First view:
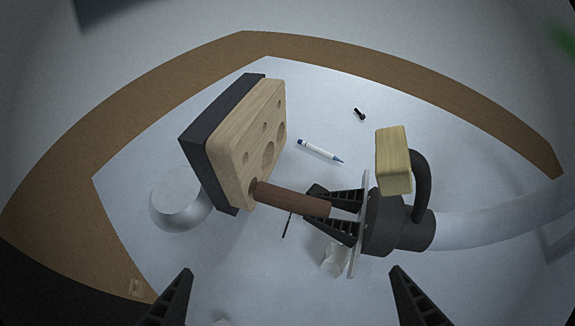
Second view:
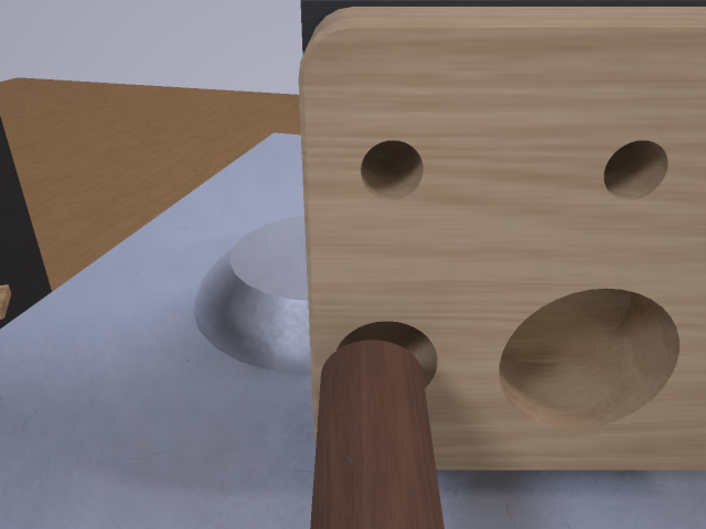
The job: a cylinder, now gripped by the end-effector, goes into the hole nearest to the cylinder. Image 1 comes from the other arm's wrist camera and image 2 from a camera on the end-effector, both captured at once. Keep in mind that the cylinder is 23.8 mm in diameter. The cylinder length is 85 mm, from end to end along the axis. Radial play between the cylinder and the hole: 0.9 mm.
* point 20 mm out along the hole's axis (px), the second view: (389, 422)
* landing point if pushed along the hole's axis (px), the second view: (370, 357)
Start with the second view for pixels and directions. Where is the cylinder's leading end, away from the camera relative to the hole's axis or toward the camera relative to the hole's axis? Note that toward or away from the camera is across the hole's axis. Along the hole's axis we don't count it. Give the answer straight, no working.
toward
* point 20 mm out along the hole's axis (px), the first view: (268, 191)
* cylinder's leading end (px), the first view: (256, 190)
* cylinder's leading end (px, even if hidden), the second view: (371, 374)
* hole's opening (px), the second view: (385, 364)
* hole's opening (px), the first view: (252, 187)
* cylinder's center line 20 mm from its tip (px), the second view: (373, 442)
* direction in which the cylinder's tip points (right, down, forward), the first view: [-0.95, -0.27, 0.18]
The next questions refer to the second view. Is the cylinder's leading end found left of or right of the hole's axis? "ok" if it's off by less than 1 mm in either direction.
left
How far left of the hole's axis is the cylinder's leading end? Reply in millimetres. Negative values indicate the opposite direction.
3.5
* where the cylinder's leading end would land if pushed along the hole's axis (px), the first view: (251, 188)
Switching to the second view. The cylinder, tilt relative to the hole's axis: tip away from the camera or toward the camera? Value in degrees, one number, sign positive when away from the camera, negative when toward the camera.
-5
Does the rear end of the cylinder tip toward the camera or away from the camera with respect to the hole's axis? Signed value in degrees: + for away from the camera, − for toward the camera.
5
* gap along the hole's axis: 6.4 mm
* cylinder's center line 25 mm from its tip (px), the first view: (277, 196)
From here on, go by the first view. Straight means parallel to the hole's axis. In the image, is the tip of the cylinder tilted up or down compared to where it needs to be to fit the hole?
up
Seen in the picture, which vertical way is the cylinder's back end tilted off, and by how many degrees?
Down, 2°
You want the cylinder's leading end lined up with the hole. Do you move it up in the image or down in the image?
up
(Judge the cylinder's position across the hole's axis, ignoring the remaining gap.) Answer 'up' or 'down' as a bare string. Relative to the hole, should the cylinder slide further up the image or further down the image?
up
